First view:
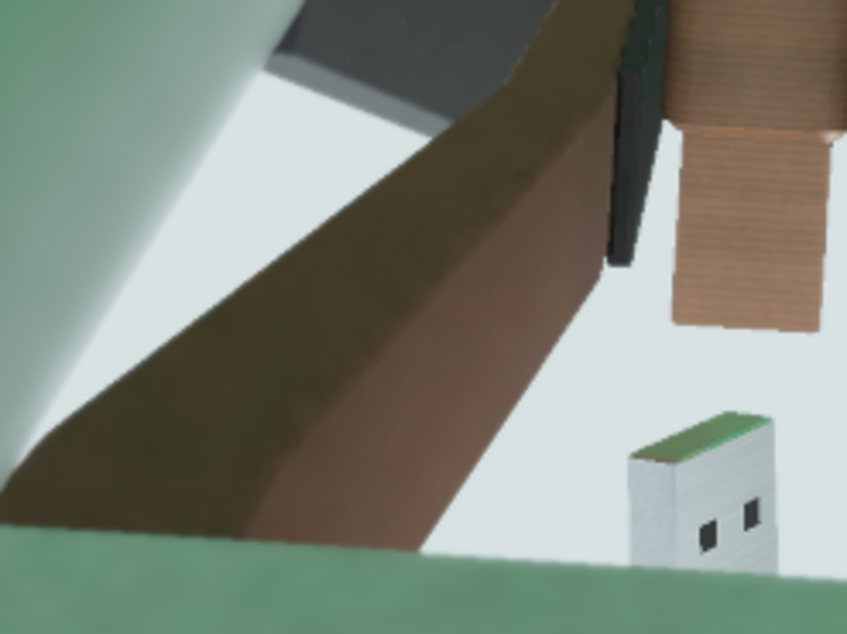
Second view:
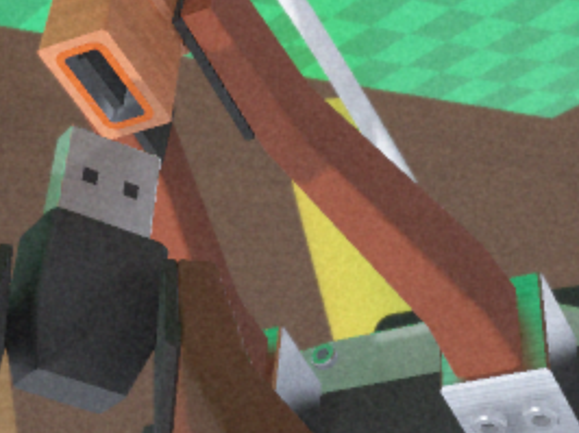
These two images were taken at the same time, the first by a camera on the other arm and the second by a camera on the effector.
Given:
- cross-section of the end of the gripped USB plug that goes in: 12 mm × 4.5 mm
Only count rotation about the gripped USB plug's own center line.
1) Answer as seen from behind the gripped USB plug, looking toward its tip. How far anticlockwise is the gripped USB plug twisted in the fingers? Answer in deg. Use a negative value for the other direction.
-23.1
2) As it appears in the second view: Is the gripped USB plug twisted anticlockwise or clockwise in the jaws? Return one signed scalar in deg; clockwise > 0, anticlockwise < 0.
23.1
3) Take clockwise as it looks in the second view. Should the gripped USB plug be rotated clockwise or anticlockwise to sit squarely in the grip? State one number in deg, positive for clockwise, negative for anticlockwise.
-23.1
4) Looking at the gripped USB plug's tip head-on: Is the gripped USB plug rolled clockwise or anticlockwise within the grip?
Anticlockwise
